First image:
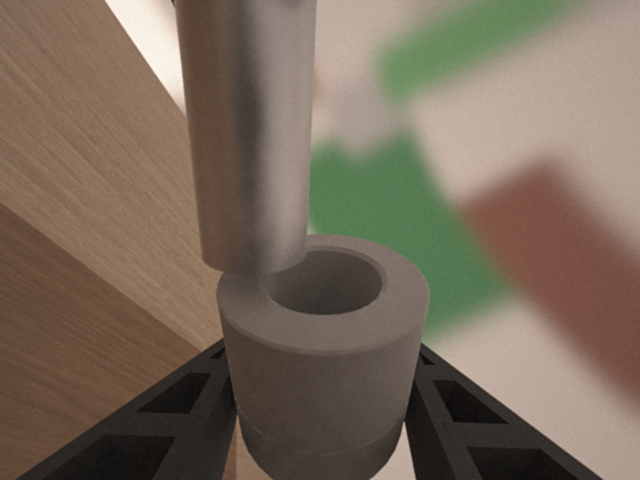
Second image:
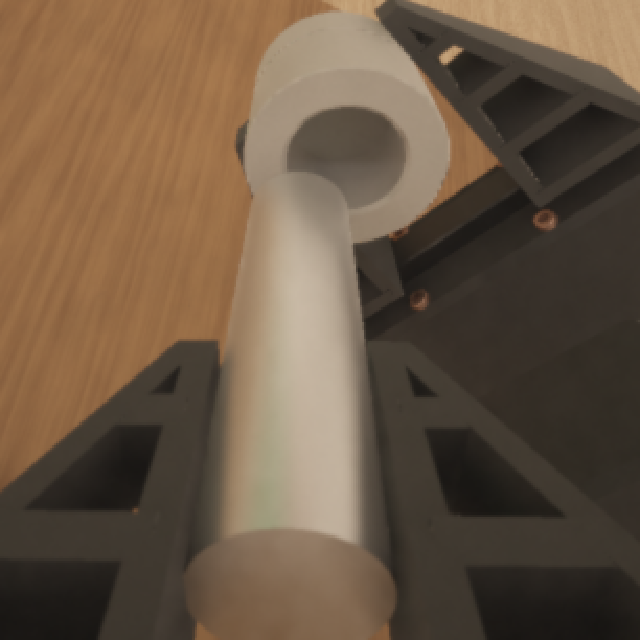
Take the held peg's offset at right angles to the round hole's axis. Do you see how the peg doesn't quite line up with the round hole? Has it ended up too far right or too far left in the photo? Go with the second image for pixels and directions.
It's ended up too far left.
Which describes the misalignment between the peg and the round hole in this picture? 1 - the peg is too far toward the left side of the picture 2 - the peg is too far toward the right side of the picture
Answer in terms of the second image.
1
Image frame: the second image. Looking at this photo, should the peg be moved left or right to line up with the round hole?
It should be moved right.
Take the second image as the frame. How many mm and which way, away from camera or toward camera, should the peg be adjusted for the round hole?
7.4 mm toward the camera.
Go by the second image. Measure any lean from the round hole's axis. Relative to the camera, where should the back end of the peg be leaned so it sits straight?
Away from the camera
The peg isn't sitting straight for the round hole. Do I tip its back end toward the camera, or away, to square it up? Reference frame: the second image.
Away
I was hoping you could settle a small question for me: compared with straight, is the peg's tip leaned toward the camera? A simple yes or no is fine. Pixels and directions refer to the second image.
No
